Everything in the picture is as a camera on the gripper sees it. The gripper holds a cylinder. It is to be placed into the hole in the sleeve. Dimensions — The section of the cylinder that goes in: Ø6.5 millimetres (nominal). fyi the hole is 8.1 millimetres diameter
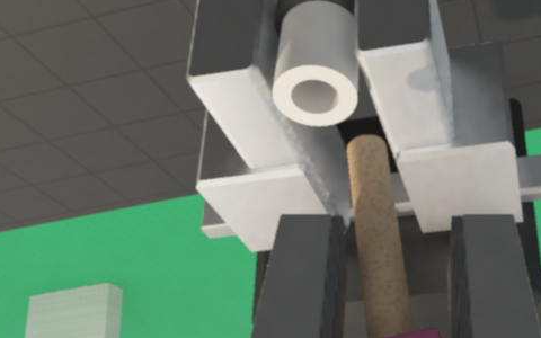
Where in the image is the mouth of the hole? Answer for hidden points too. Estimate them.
(315, 97)
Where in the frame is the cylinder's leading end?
(366, 144)
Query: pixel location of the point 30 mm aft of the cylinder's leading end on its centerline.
(386, 296)
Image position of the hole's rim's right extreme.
(339, 99)
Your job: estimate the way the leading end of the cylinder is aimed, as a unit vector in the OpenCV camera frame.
[-0.12, -0.77, 0.63]
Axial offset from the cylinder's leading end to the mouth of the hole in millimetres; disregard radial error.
7.1 mm
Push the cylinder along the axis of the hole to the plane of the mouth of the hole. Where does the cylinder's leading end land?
(367, 114)
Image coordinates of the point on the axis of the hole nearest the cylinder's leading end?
(312, 128)
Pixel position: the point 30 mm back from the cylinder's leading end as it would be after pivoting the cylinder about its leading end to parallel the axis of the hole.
(360, 303)
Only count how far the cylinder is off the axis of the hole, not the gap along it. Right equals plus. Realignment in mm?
-9.0 mm
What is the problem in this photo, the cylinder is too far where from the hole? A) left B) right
B
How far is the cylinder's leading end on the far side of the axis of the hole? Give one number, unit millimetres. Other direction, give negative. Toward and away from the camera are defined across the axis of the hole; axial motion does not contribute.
3.1
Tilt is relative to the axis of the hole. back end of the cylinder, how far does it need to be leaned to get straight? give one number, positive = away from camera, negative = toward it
+4°
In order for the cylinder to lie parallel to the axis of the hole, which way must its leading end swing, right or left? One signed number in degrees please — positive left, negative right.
-7
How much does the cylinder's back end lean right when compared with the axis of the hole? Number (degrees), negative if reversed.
7
